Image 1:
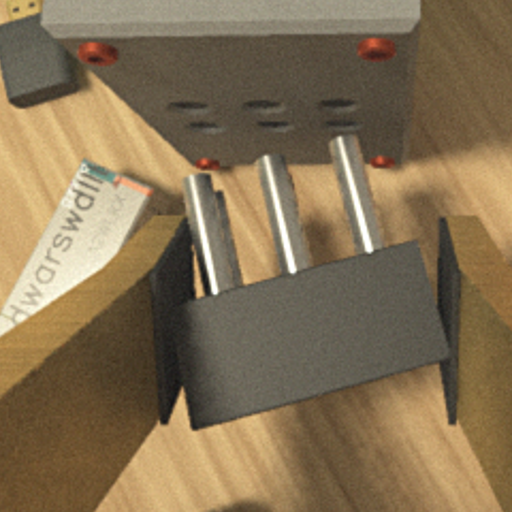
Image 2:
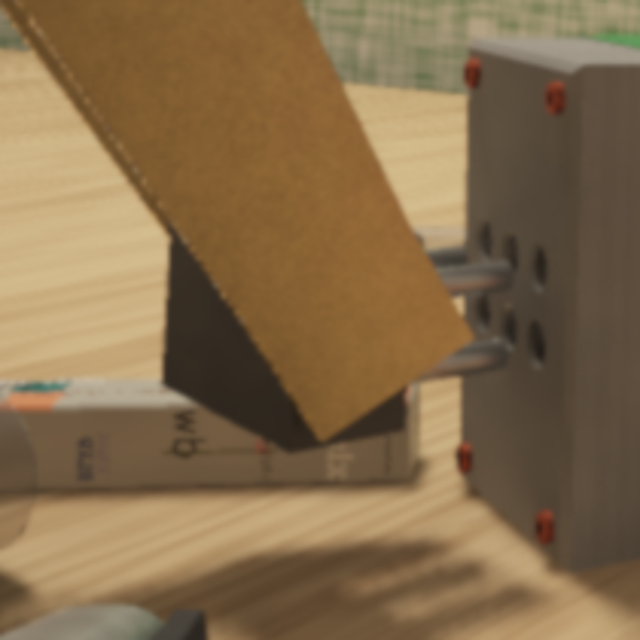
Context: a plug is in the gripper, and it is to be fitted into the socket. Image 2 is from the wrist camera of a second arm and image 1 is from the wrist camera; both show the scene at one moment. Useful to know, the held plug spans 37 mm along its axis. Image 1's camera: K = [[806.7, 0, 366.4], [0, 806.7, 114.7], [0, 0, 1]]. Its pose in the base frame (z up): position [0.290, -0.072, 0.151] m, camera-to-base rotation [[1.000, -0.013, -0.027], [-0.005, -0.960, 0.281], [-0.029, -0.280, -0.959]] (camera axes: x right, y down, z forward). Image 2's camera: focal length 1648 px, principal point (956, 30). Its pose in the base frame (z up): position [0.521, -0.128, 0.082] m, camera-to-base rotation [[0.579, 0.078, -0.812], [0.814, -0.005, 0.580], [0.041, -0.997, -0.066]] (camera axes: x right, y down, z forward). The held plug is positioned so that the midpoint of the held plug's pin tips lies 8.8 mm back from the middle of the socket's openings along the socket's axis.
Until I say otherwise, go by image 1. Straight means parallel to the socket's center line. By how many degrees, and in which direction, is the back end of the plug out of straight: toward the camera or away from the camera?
4°, toward the camera
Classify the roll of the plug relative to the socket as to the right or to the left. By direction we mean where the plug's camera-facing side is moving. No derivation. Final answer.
Right
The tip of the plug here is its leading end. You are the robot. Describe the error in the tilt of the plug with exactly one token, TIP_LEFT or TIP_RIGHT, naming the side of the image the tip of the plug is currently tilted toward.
TIP_LEFT
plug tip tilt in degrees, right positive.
-14
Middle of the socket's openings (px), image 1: (268, 117)
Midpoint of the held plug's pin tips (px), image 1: (274, 168)
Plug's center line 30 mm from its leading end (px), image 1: (317, 349)
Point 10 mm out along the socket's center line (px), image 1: (266, 175)
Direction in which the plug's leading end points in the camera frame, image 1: [-0.26, -0.92, 0.31]
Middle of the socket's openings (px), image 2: (509, 290)
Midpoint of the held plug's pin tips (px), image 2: (456, 298)
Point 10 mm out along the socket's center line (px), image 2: (446, 296)
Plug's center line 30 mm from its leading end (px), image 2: (271, 323)
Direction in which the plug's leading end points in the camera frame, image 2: [0.64, 0.00, 0.77]
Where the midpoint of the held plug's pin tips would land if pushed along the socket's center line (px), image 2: (511, 292)
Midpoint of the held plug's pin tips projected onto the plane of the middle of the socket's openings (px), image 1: (275, 117)
